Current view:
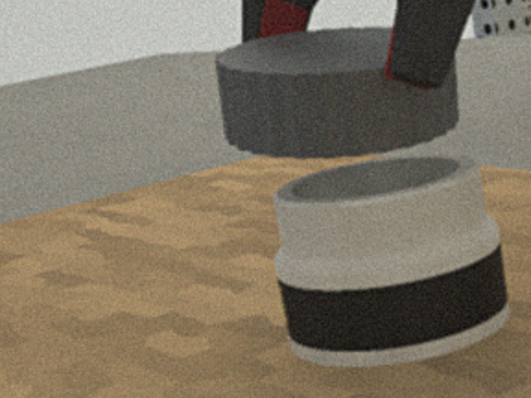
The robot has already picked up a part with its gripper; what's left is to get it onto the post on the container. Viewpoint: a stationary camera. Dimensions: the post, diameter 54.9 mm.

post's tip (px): (376, 176)
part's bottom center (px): (343, 126)
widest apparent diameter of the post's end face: 200 px
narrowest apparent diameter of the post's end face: 38 px
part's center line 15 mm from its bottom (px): (337, 70)
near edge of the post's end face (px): (380, 197)
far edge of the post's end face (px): (372, 159)
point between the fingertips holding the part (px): (333, 87)
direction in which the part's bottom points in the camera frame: [0.05, 0.93, 0.36]
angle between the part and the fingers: 27°
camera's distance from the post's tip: 32.4 cm
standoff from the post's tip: 14 mm
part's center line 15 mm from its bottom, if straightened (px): (333, 69)
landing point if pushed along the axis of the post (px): (351, 178)
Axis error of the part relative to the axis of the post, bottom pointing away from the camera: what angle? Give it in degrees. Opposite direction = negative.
6
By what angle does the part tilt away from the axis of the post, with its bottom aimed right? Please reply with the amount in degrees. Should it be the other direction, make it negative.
-4
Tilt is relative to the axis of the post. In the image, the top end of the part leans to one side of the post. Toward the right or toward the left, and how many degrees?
Toward the right, 4°
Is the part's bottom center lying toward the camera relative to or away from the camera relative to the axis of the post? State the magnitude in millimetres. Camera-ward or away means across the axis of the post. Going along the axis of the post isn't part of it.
Unclear from this view: somewhere between 0 mm and 11 mm away. A closer look or another angle would help.
